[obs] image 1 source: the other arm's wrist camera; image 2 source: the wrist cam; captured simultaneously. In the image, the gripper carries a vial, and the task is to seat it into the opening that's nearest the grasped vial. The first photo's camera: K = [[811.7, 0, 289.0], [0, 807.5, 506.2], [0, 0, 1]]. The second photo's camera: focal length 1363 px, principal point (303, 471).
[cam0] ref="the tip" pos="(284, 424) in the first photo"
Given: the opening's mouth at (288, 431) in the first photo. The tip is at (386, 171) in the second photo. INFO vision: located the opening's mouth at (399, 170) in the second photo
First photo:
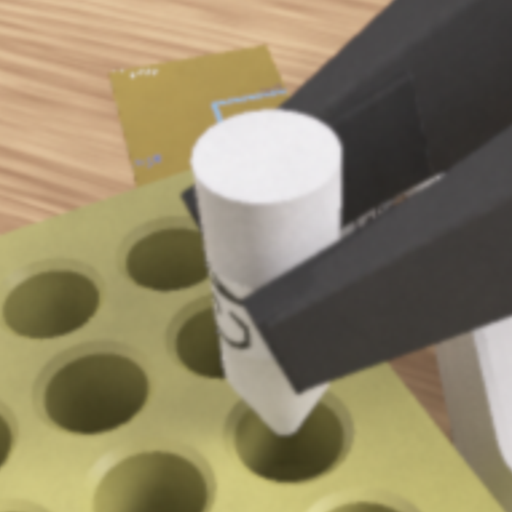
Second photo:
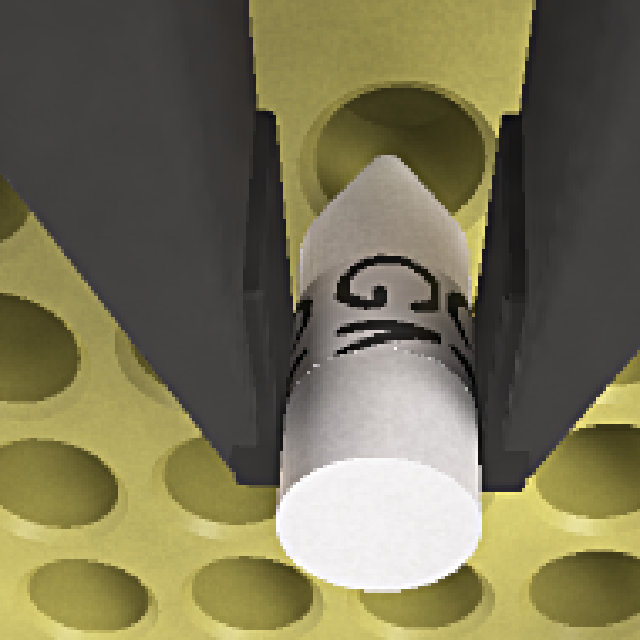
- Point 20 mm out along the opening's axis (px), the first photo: (284, 363)
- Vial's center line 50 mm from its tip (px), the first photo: (270, 218)
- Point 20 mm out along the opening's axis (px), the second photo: (398, 268)
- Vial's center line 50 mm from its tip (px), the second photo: (380, 450)
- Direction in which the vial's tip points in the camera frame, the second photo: [0.06, -0.73, 0.68]
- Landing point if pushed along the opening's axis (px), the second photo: (386, 171)
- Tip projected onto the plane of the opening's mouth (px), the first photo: (285, 425)

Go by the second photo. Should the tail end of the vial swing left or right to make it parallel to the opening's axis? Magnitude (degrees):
0 degrees

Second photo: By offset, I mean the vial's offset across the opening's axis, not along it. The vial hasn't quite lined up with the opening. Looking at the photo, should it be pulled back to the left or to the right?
It should be pulled back to the right.

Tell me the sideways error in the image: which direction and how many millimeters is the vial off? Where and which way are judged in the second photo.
Left, 1.7 mm
